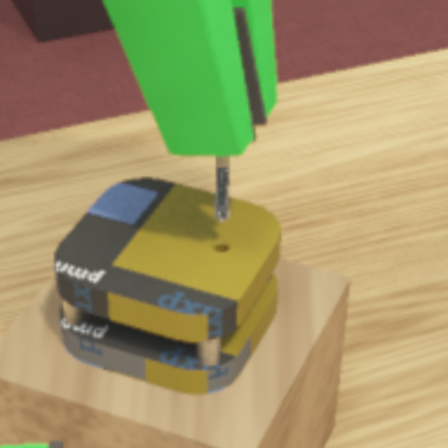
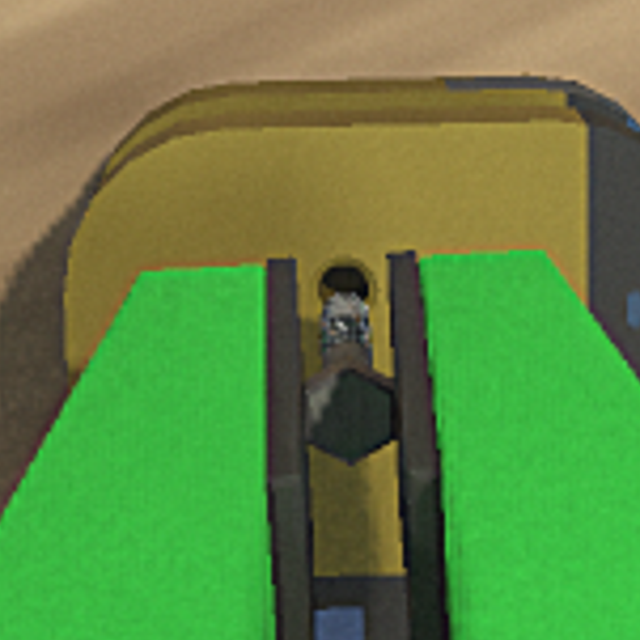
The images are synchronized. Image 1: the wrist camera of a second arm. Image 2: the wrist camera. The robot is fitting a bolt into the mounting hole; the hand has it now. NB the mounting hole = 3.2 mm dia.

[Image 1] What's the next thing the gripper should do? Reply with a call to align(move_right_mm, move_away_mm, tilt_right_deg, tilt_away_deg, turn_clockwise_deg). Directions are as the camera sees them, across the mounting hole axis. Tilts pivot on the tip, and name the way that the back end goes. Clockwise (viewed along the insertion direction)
align(0.0, 0.0, 0, 0, 0)
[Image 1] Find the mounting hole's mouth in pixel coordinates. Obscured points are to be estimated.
[221, 246]
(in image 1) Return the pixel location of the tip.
[221, 216]
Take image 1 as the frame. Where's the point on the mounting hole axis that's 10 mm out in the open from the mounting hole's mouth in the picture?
[221, 208]
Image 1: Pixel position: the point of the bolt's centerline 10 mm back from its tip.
[222, 176]
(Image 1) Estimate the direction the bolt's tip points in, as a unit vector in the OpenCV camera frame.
[-0.04, 0.71, 0.71]
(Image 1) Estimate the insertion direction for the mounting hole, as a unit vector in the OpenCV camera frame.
[-0.04, 0.71, 0.71]
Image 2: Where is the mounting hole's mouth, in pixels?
[343, 290]
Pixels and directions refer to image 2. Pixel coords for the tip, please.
[344, 316]
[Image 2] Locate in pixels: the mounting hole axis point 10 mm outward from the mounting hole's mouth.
[345, 324]
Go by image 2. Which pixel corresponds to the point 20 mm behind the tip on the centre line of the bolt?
[348, 395]
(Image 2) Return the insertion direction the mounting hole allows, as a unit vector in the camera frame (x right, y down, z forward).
[0.02, -0.18, 0.98]
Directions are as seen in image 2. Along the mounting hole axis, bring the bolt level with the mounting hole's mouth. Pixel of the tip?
[343, 290]
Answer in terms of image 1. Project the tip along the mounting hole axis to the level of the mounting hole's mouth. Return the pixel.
[221, 246]
